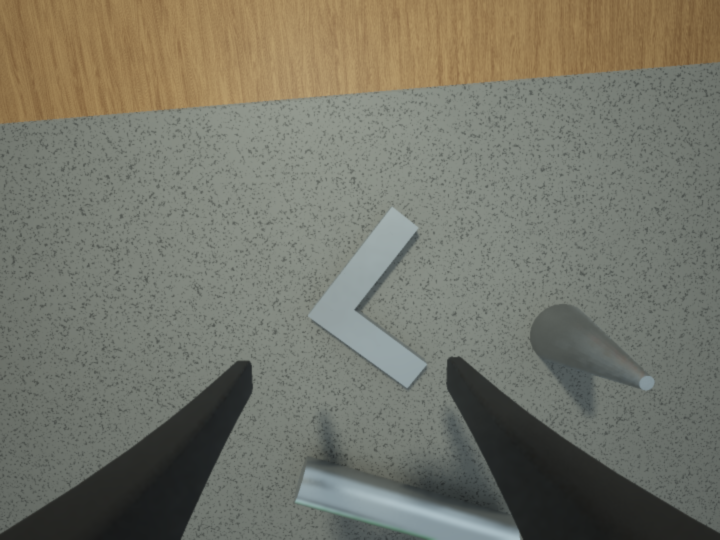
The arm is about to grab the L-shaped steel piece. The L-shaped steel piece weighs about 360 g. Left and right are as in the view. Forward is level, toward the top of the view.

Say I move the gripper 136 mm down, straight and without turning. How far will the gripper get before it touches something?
About 118 mm

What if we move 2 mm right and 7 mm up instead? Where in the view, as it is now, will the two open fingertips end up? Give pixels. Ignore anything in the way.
(253, 382) and (455, 379)

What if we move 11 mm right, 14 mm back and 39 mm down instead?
(291, 369) and (447, 366)
